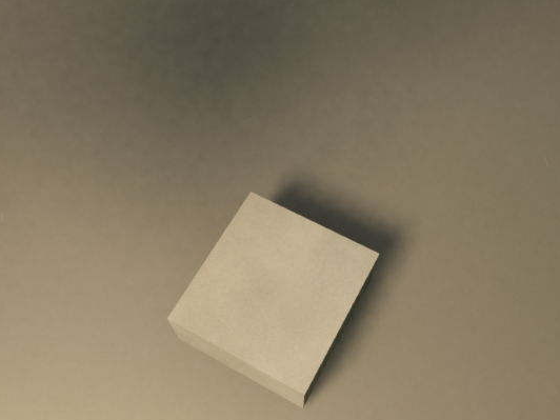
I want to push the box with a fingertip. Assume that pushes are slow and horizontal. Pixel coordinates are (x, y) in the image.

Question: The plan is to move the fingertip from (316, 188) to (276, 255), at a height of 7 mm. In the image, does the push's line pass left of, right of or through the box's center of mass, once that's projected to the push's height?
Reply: Left of it

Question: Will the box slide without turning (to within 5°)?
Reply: No
